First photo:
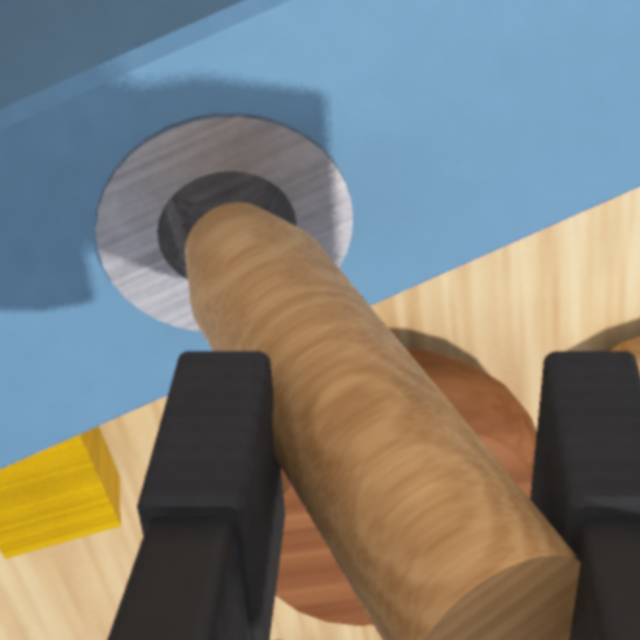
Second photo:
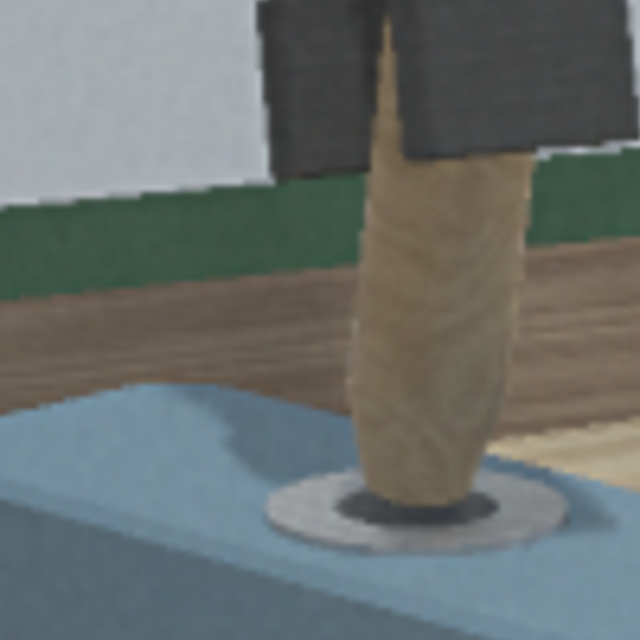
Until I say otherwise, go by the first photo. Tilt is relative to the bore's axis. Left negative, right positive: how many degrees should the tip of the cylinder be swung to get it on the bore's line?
14°
